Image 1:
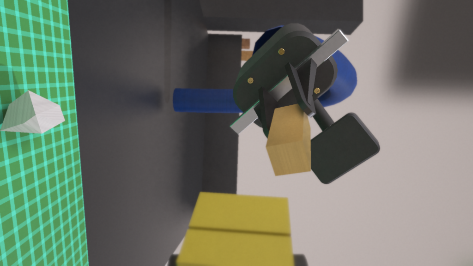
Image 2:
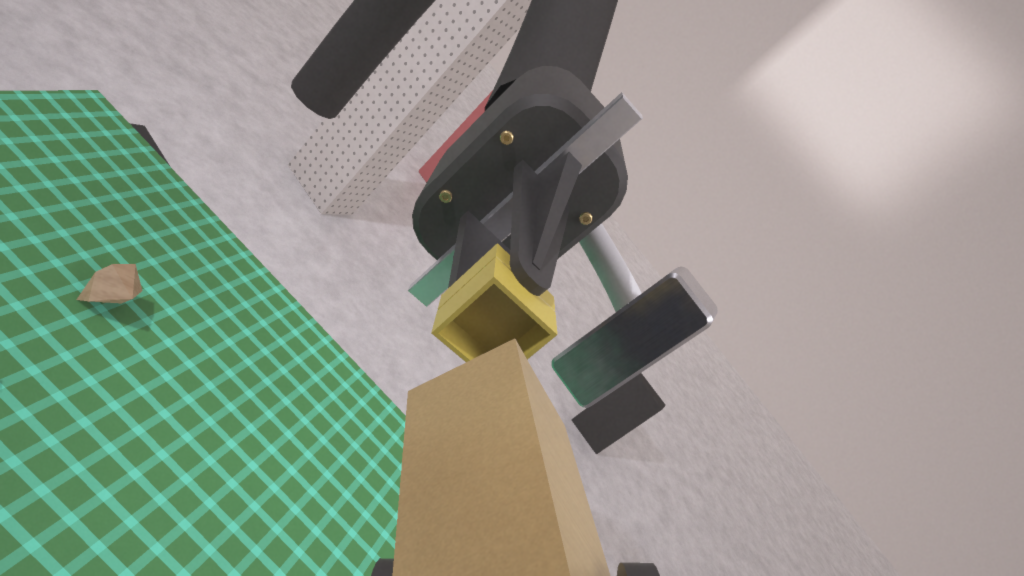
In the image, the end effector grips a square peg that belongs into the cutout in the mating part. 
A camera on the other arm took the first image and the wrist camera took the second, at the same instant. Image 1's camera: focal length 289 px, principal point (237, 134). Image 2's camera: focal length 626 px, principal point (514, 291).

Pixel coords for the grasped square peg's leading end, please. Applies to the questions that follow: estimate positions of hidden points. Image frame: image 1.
(288, 159)
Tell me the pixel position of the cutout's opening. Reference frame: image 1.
(243, 227)
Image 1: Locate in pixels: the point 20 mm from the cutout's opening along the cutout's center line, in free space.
(247, 185)
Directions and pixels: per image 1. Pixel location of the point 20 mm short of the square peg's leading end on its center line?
(290, 139)
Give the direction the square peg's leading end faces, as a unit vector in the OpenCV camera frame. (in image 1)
[-0.21, 0.50, -0.84]
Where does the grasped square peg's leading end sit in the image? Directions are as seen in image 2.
(488, 408)
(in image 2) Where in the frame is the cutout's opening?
(494, 334)
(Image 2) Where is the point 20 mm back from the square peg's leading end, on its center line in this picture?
(499, 496)
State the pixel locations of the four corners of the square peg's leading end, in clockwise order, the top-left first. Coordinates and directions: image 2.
(407, 390), (515, 338), (564, 425), (464, 472)
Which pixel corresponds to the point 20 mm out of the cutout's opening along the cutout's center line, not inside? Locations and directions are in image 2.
(490, 375)
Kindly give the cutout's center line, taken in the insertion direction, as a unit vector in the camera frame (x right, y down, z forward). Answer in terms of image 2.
[0.01, -0.44, 0.90]
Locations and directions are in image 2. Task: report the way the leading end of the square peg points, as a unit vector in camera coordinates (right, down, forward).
[-0.11, -0.40, 0.91]
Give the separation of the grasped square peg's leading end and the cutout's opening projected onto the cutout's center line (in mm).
64.0
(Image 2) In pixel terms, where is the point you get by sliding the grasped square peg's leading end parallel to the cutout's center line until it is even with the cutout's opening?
(501, 254)
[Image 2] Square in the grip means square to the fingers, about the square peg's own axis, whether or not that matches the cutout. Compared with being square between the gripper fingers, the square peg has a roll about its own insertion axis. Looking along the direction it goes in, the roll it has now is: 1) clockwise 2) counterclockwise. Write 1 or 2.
2
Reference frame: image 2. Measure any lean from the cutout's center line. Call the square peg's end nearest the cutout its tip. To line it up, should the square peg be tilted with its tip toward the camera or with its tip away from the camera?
Tilt it 3° with its tip toward the camera.
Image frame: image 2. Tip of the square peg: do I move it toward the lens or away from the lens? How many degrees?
Toward the lens, 3°
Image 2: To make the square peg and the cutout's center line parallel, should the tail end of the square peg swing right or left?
Left
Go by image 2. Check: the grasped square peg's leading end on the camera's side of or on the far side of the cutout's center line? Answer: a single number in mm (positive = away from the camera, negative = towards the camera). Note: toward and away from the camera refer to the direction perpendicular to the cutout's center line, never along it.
-23.4
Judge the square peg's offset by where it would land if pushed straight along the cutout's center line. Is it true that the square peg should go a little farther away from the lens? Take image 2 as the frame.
Yes
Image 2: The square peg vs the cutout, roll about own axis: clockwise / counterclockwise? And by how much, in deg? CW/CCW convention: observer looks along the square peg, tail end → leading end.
18° clockwise
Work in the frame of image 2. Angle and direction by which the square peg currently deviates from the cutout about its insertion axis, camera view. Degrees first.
18° clockwise
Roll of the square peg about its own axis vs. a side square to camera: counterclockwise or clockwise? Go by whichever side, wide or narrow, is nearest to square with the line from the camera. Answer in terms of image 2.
Counterclockwise
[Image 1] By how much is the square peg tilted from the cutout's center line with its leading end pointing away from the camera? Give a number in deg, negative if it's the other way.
3
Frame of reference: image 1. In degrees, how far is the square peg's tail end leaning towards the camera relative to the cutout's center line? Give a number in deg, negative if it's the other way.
3
